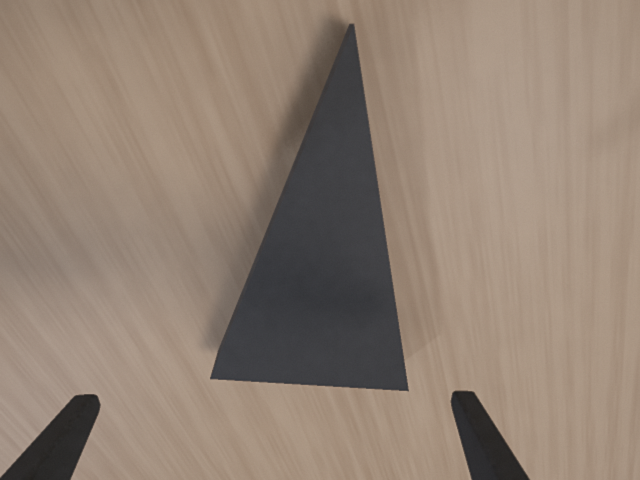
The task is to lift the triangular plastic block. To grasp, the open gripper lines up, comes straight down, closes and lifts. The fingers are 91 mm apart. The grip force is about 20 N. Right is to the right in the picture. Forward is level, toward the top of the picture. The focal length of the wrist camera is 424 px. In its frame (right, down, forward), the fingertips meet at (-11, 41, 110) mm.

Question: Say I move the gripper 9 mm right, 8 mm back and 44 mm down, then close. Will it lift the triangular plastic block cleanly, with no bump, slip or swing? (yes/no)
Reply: yes

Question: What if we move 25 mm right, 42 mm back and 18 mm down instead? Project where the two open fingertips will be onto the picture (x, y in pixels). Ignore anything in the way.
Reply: (225, 445) and (489, 442)
